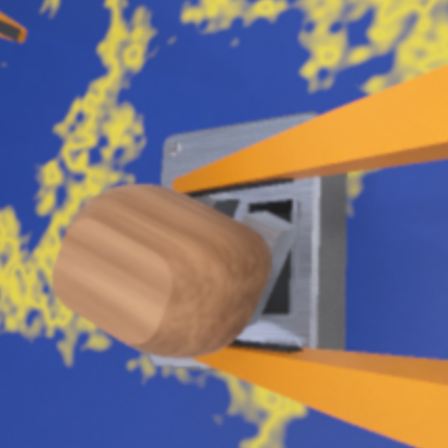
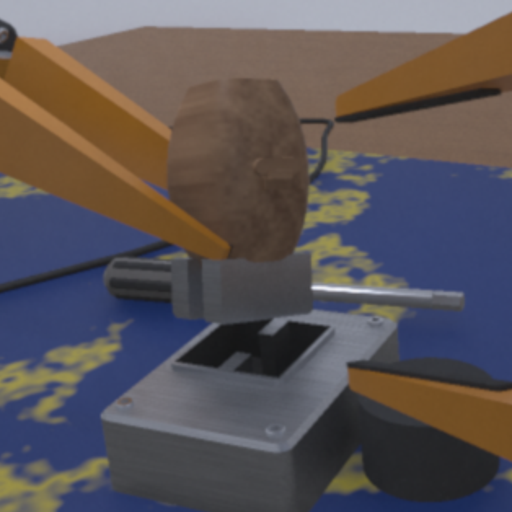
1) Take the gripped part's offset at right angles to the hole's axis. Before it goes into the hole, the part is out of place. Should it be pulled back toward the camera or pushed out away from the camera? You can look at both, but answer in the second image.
Pulled back
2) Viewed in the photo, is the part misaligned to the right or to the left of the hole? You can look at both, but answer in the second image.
Left
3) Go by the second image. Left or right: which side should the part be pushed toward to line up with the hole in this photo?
right
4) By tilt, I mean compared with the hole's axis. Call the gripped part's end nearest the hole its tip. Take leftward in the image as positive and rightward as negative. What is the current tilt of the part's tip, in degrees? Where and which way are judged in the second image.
4°
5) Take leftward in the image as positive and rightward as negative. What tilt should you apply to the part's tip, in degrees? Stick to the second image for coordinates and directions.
-4°
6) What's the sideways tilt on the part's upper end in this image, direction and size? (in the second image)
Right, 4°
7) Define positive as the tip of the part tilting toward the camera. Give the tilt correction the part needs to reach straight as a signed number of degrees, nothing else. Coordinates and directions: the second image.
-18
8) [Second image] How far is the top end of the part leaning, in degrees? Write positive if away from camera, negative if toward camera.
+18°
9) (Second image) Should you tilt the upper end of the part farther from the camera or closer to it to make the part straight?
closer
